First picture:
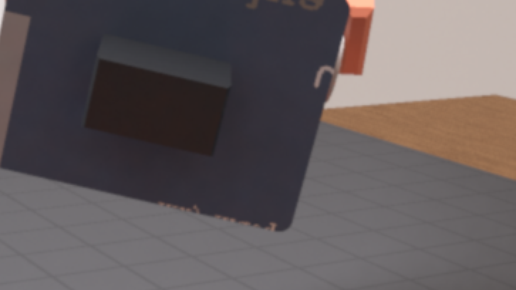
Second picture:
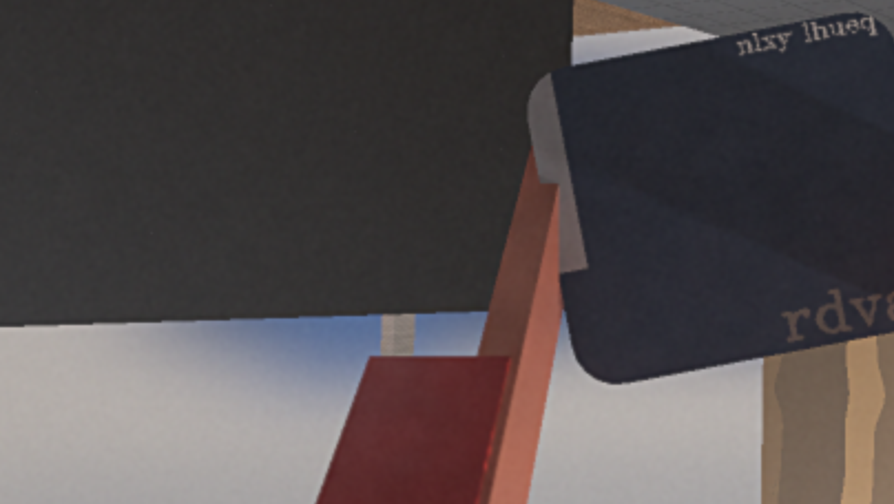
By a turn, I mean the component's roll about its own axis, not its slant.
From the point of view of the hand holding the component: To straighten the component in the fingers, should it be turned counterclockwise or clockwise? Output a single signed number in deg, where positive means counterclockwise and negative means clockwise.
-11

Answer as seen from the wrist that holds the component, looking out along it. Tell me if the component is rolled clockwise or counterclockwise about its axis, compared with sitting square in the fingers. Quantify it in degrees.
11 deg counterclockwise

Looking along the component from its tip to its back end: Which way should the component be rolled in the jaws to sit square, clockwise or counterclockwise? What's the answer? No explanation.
Counterclockwise
